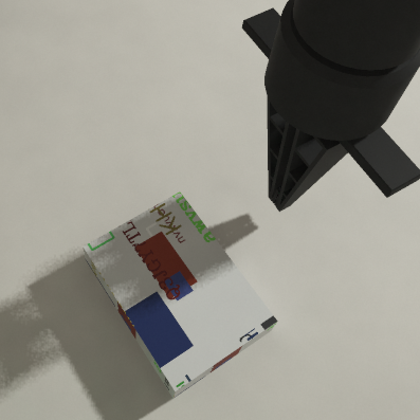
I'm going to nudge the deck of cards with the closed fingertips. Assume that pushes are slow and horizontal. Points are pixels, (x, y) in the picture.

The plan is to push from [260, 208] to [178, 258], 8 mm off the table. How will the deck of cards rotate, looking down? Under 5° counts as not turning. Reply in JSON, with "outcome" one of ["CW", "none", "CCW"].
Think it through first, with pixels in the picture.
In the picture, it goes mostly left.
The center of mass is at [176, 288].
The push's line passes above the center of mass.
Pushing left, above the center of mass, turns it counterclockwise.
Answer: {"outcome": "CCW"}
